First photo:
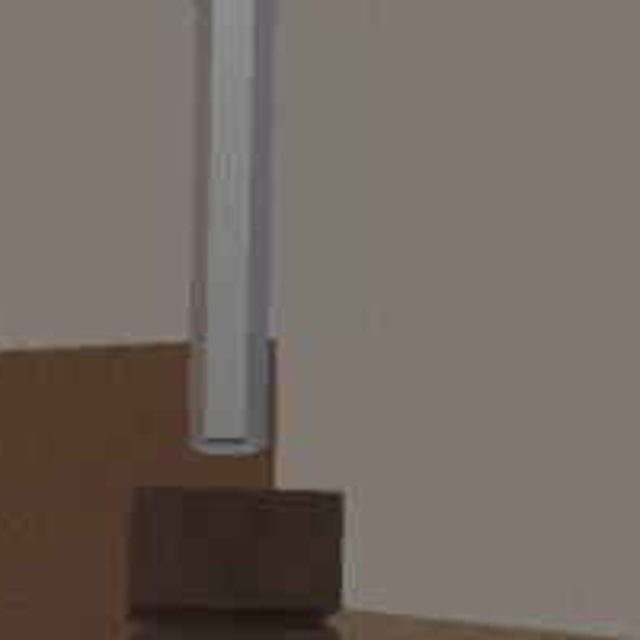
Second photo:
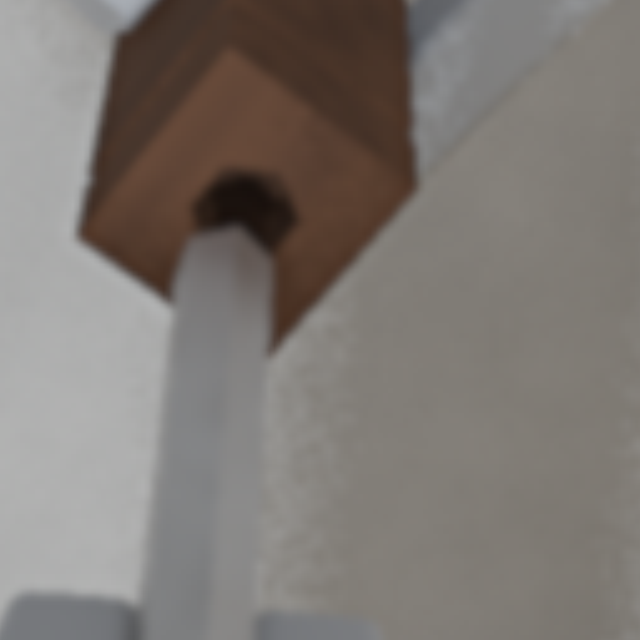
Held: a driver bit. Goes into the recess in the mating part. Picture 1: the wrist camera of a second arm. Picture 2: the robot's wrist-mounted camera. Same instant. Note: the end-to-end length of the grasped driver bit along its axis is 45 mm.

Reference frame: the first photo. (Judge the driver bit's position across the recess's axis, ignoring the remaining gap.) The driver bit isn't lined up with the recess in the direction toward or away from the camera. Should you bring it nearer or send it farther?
Nearer
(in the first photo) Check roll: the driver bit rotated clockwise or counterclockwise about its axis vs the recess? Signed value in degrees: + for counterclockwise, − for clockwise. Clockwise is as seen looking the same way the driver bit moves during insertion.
21
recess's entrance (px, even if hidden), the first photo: (229, 504)
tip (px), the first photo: (227, 449)
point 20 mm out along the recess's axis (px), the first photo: (235, 190)
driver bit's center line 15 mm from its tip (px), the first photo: (231, 217)
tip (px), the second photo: (224, 268)
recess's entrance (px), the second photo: (244, 214)
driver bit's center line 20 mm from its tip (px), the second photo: (208, 453)
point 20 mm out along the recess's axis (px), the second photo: (232, 387)
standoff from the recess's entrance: 3.9 mm
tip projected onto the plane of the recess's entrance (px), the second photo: (226, 238)
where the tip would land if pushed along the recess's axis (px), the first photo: (226, 508)
